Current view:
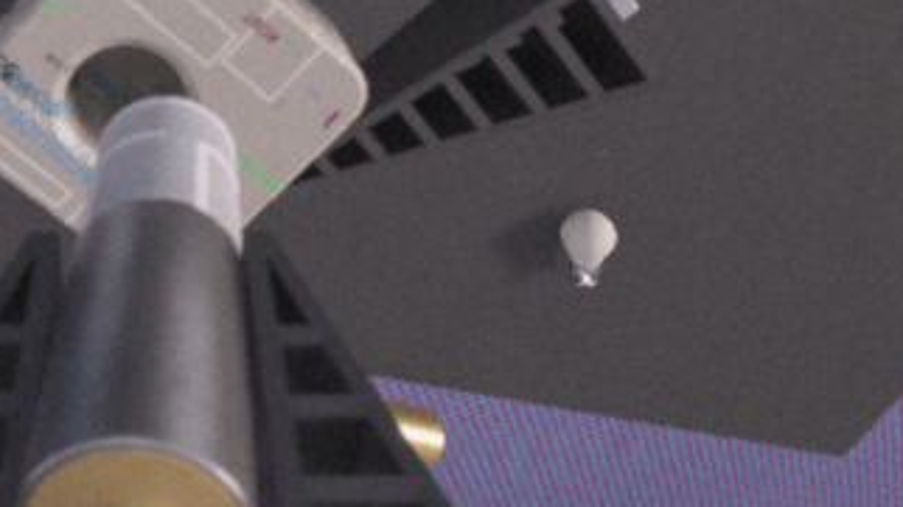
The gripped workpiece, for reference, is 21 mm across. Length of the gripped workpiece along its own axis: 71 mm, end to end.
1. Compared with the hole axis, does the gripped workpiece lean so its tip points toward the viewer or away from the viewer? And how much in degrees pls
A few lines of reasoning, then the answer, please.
If it were straight, the gripped workpiece would be seen about 26° from end-on
It's seen about 27° from end-on
Its back end leans 27 - 26 = 1° away from the viewer, so its tip points toward the viewer
Final answer: 1 degree toward

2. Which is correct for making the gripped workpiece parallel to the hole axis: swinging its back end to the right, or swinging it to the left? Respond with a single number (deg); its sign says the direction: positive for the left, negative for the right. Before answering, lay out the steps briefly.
Tip at [166, 158]
50 mm back along its center line: [147, 380]
If it were straight, that would be at [174, 374]
The difference has a component of 27.0 px to the left
At about 9.67 px/mm, that's 27.0 / 9.67 = 2.8 mm
Its back end leans asin(2.8 / 50) = 3° that way, so its tip points to the right
Final answer: -3

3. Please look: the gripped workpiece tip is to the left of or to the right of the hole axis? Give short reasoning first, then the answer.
Tip at [166, 158], hole at [125, 108]
Gap along the axis ≈ 19.4 mm
Pushed straight in, it lands at [165, 107]
Its miss has a component of 39.9 px to the right
Scale that way ≈ 5.84 px/mm
Offset = 39.9 / 5.84 = 6.8 mm
Final answer: Right
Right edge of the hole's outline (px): [187, 109]
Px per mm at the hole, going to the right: 5.8
